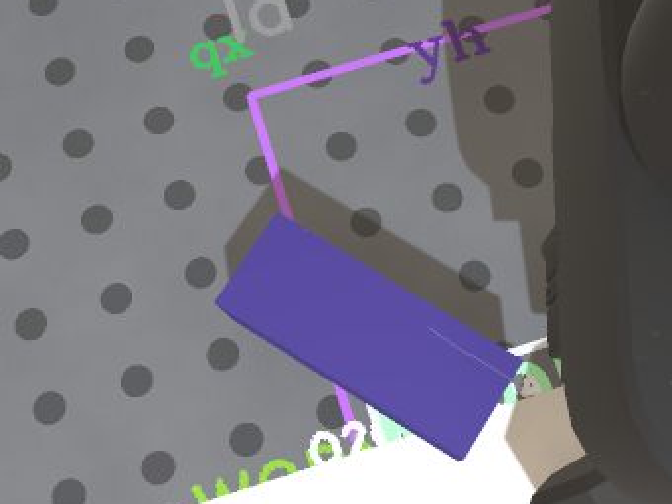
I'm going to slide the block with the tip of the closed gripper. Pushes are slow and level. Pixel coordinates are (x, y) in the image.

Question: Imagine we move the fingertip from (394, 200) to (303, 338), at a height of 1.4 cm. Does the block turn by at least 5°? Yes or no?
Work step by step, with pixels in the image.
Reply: In the image, it goes mostly down.
The center of mass is at (369, 339).
The push's line passes left of the center of mass.
Pushing down, left of the center of mass, turns it counterclockwise.
Answer: Yes
